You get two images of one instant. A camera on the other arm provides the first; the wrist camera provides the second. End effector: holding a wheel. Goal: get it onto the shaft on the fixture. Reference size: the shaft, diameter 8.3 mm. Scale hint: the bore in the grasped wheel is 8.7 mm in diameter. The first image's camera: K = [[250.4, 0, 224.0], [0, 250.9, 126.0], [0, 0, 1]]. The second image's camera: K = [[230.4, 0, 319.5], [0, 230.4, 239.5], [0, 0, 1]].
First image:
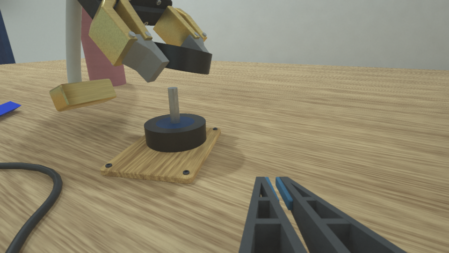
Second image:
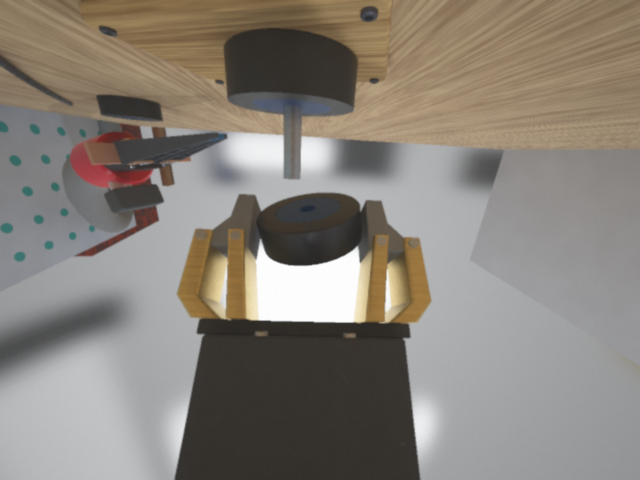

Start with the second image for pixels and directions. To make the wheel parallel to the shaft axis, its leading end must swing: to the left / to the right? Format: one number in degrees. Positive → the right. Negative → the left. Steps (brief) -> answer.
Leading end at [307, 208]
10 mm back along its center line: [310, 225]
If it were straight, that would be at [307, 226]
The difference has a component of 3.6 px to the right
At about 1.86 px/mm, that's 3.6 / 1.86 = 1.9 mm
Its rear end leans asin(1.9 / 10) = 11° that way, so its leading end points to the left
=> 11
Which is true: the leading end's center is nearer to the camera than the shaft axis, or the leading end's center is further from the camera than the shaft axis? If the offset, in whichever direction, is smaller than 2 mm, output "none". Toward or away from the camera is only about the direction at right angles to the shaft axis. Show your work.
The second image: leading end at [307, 208], shaft at [292, 178]
The first image: leading end at [177, 68], shaft at [172, 87]
Let g be the gap along the axis, d the offset away from the second image's camera, and s the offset to the right in the second image
s ≈ 8.2 mm
In the second image it looks 14.8 mm out along the axis: 0.99 g - 0.11 d = 14.8
In the first image it looks 5.8 mm across the axis (right is positive): 0.75 d + 0.66 s = 5.8
Solving: g = 15.0 mm, d = 0.5 mm
=> none
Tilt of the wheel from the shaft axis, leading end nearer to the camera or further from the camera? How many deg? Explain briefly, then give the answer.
Leading end at [307, 208]
10 mm back along its center line: [310, 225]
If it were straight, that would be at [307, 226]
The difference has a component of 0.7 px further from the camera
At about 0.57 px/mm, that's 0.7 / 0.57 = 1.2 mm
Its rear end leans asin(1.2 / 10) = 7° that way, so its leading end points nearer to the camera
=> nearer, 7°
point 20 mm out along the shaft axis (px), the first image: [170, 63]
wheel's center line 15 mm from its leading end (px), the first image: [180, 50]
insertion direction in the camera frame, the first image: [0.01, 0.94, 0.34]
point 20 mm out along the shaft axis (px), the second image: [291, 217]
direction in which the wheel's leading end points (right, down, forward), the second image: [-0.13, -0.87, -0.48]
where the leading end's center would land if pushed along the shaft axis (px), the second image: [308, 179]
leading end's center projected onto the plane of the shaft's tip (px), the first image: [179, 86]
